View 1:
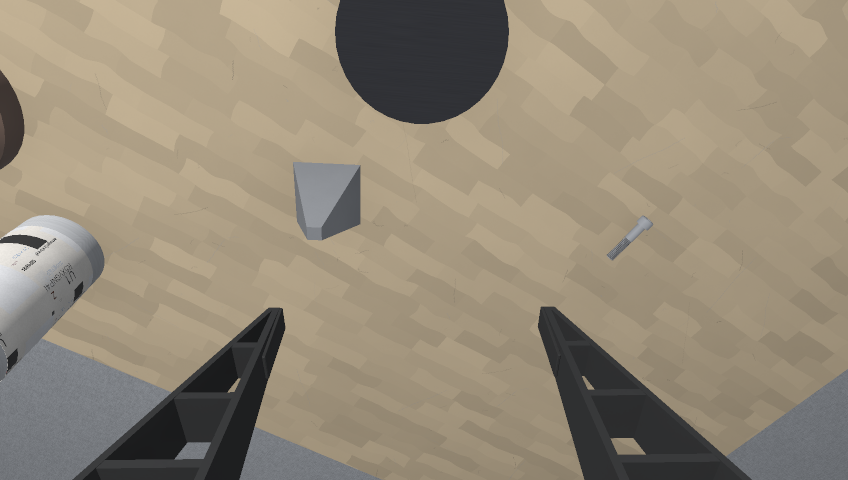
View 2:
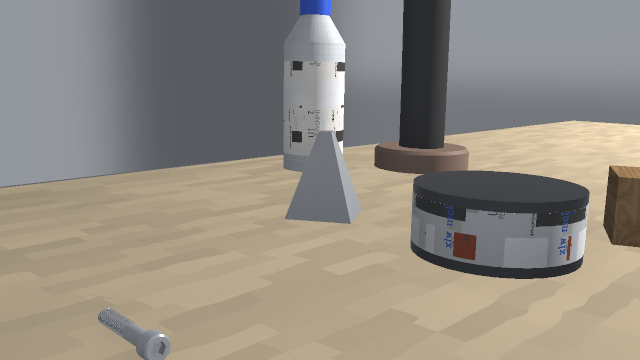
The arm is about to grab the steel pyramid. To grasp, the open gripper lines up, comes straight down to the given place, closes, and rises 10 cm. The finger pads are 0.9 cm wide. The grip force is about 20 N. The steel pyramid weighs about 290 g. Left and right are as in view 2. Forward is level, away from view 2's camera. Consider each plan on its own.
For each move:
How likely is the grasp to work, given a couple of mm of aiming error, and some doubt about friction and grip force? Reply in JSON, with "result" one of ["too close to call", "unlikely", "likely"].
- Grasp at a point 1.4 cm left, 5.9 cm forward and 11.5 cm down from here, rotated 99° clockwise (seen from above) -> {"result": "likely"}
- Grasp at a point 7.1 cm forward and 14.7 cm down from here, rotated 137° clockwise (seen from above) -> {"result": "unlikely"}
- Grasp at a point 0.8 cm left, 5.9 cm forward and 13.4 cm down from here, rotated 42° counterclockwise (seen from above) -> {"result": "unlikely"}
